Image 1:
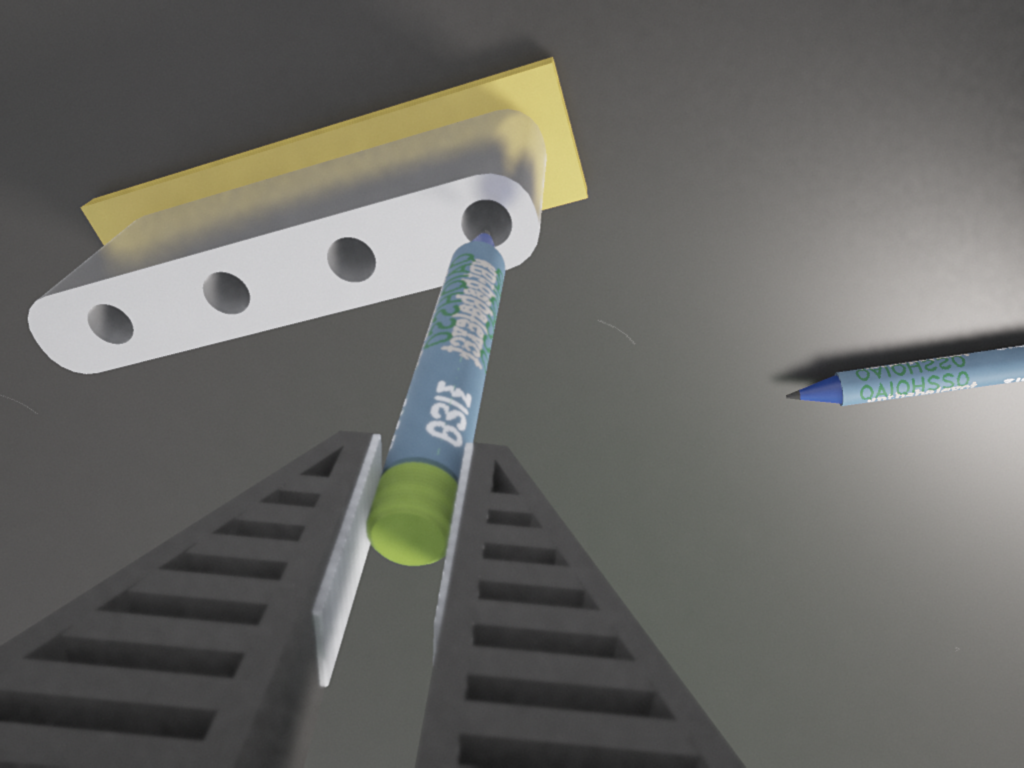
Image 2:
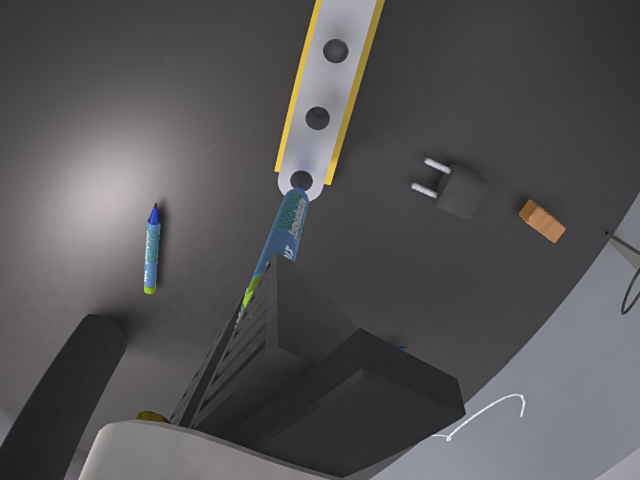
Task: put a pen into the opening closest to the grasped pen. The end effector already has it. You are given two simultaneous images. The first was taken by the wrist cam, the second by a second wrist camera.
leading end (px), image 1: [486, 232]
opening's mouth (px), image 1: [486, 224]
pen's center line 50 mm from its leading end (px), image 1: [454, 359]
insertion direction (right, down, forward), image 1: [0.07, -0.55, 0.83]
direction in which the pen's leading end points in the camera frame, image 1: [0.08, -0.57, 0.82]
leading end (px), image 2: [300, 187]
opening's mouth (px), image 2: [301, 181]
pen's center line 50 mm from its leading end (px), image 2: [284, 236]
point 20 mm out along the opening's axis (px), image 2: [297, 197]
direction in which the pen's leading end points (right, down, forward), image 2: [0.08, -0.50, 0.86]
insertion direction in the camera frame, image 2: [0.07, -0.52, 0.85]
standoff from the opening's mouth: 6.1 mm
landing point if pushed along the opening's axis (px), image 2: [301, 182]
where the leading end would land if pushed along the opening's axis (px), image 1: [489, 221]

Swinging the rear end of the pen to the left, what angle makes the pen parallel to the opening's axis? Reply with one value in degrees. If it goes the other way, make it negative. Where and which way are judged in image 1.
0

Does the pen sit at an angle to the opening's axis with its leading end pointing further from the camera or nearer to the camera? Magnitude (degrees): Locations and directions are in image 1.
nearer, 1°

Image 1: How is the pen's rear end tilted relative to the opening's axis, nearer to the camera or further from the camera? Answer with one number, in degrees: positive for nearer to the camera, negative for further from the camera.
-1
